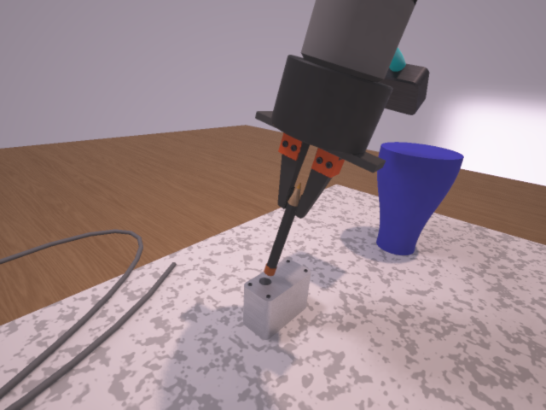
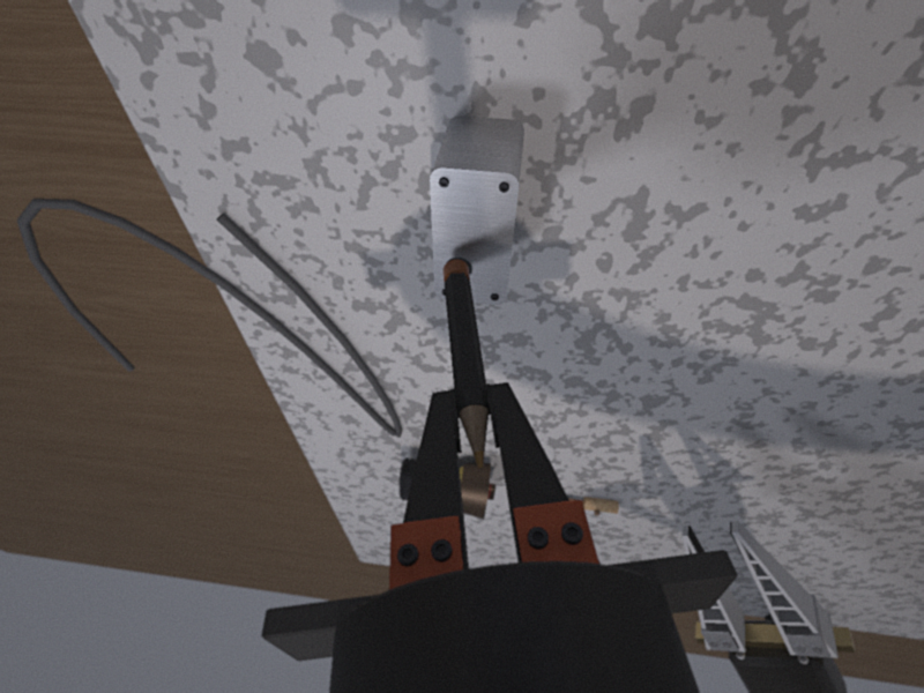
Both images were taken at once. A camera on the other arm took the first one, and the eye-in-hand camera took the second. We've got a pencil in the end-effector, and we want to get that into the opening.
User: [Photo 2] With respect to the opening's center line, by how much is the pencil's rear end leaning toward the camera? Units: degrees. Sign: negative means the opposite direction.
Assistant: +6
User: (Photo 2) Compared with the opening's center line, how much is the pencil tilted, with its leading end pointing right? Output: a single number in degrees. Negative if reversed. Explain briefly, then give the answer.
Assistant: Leading end at (455, 268)
50 mm back along its center line: (466, 351)
If it were straight, that would be at (435, 357)
The difference has a component of 28.1 px right
At about 2.8 px/mm, that's 28.1 / 2.8 = 10.0 mm
Its rear end leans asin(10.0 / 50) = 12° that way, so its leading end points left
Final answer: -12
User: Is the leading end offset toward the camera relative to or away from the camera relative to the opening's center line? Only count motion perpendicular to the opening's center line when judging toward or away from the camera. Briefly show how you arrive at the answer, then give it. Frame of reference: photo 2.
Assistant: Photo 2: leading end at (455, 268), opening at (458, 268)
Photo 1: leading end at (269, 272), opening at (265, 281)
Let g be the gap along the axis, d the offset away from photo 2's camera, and s the offset to the right in photo 2
s ≈ -1.5 mm
In photo 2 it looks 0.3 mm out along the axis: 0.64 g + 0.77 d = 0.3
In photo 1 it looks 7.9 mm out along the axis: 0.8 g - 0.39 d - 0.46 s = 7.9
Solving: g = 6.5 mm, d = -5.1 mm
Final answer: toward
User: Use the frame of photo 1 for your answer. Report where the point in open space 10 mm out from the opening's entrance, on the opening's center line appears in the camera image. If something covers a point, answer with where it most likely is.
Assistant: (266, 272)
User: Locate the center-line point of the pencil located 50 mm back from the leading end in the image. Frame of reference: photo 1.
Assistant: (283, 230)
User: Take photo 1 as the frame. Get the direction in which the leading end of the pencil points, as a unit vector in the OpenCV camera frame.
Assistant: [-0.26, 0.83, 0.48]
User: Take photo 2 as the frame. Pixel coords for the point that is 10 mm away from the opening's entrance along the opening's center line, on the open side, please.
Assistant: (455, 283)
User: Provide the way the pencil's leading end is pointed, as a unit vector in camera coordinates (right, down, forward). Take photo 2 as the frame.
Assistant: [-0.08, -0.70, 0.70]
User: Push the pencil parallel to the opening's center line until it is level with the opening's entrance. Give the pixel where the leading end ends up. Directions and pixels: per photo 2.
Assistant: (457, 259)
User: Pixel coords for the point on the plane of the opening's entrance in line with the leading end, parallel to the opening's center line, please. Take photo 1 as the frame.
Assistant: (268, 278)
